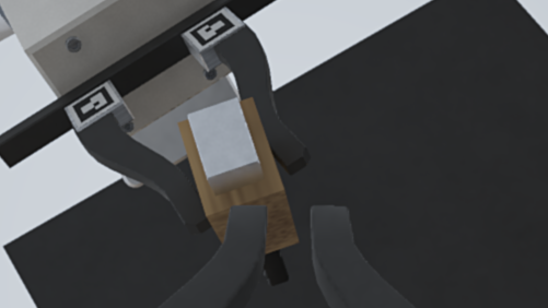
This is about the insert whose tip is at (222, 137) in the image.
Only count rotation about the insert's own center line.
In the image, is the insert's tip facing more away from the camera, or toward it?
Toward

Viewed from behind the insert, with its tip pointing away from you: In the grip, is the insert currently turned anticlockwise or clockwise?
Anticlockwise
